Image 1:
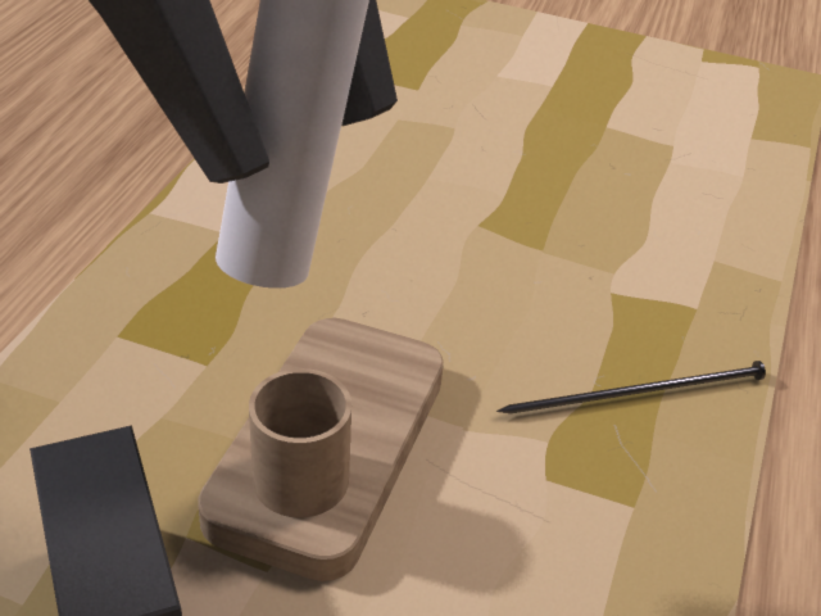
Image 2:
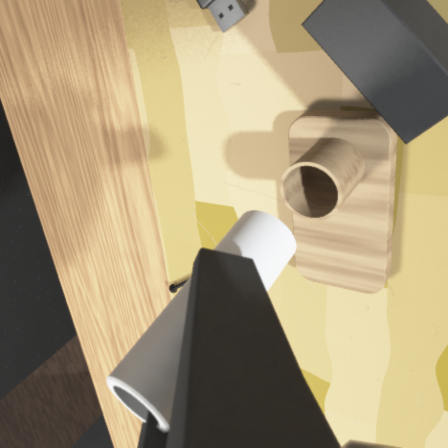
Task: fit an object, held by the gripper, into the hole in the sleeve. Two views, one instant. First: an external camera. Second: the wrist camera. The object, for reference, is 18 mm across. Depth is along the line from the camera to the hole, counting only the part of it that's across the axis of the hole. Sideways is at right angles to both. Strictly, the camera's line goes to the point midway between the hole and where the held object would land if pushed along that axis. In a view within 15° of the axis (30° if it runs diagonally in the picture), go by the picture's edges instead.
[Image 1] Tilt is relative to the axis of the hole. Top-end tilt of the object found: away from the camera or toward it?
The top end is tilted 11° away from the camera.

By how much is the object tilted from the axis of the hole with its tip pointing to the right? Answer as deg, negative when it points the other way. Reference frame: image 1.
-11

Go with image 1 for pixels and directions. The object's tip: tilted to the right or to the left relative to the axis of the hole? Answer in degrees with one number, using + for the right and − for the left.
-11

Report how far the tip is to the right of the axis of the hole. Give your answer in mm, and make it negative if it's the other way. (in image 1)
-7.1

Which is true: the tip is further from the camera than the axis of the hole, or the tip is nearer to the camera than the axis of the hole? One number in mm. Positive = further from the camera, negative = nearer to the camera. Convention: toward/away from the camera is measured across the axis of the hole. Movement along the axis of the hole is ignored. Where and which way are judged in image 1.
-3.9

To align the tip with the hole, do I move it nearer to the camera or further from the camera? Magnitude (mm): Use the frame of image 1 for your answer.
3.9 mm further
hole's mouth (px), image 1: [300, 404]
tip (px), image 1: [262, 264]
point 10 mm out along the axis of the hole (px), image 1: [300, 372]
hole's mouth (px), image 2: [309, 192]
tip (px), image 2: [266, 235]
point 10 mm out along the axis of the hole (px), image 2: [298, 204]
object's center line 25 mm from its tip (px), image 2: [218, 298]
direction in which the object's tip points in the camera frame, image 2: [0.59, -0.63, 0.50]
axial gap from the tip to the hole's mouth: 43.1 mm
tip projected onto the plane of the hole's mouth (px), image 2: [322, 176]
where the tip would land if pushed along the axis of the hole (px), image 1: [268, 418]

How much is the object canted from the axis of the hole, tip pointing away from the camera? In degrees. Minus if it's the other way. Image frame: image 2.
-15
